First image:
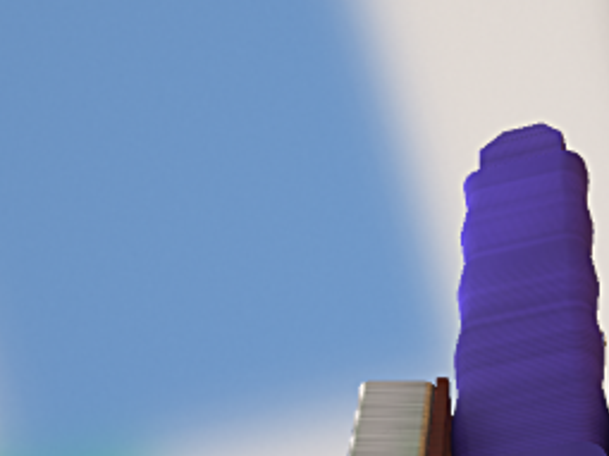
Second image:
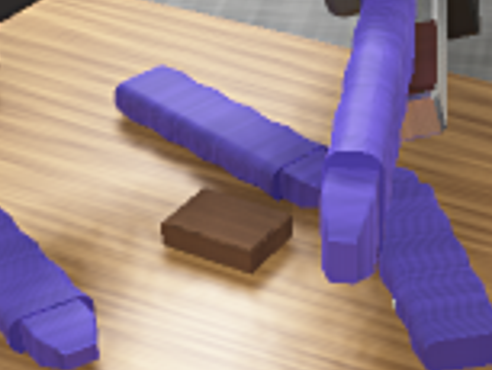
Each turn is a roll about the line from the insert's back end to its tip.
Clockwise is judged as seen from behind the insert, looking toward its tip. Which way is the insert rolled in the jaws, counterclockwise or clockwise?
Counterclockwise
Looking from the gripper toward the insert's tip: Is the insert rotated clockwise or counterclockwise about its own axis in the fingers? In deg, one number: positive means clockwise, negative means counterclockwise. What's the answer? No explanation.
-15
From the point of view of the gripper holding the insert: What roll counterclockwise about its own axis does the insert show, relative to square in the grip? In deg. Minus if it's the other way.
15
